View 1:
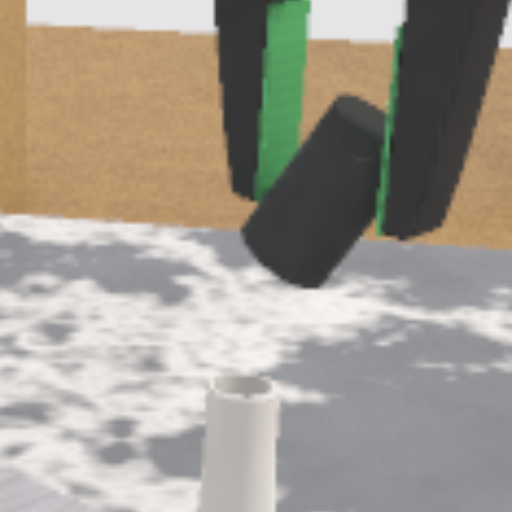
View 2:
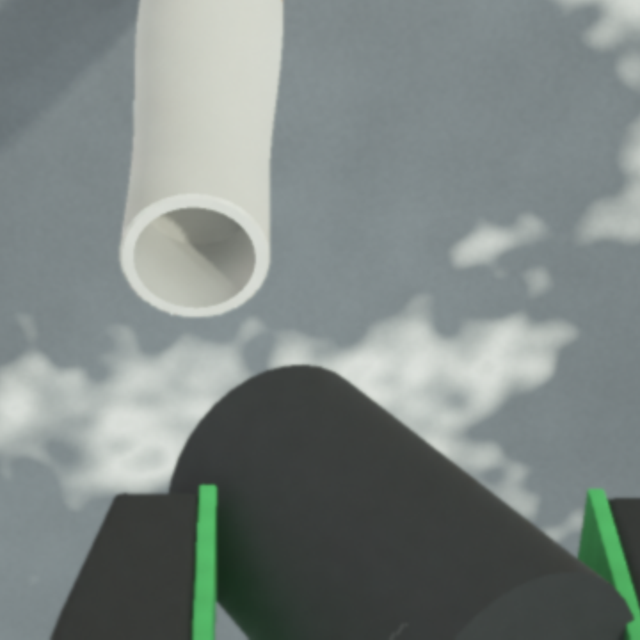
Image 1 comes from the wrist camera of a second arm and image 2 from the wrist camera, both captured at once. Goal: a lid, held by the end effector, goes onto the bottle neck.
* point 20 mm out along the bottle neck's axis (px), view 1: (251, 266)
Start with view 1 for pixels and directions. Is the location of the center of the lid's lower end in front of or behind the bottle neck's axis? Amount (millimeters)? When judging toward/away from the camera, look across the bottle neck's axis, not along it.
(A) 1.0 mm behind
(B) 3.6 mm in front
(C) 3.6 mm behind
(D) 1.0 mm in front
B
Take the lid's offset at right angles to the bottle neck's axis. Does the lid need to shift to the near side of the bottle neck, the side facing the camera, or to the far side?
far
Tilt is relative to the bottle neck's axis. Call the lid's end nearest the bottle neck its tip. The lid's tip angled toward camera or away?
away
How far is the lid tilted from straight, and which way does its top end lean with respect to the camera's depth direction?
10 degrees, top end toward the camera
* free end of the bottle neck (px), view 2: (194, 258)
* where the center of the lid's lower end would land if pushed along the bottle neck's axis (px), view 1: (272, 395)
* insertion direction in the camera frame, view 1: [-0.01, 0.89, 0.45]
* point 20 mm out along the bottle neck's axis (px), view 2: (182, 440)
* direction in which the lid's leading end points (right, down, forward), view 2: [-0.49, -0.20, 0.85]
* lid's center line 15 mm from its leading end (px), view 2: (409, 605)
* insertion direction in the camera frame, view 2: [0.01, -0.44, 0.90]
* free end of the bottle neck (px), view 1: (243, 386)
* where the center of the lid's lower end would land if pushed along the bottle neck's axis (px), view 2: (269, 259)
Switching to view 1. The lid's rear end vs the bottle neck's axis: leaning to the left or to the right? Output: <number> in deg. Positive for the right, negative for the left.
31
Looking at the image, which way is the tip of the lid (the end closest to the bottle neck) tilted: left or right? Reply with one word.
left
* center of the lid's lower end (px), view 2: (272, 474)
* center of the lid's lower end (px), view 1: (282, 256)
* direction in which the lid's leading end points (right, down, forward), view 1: [-0.50, 0.66, 0.57]
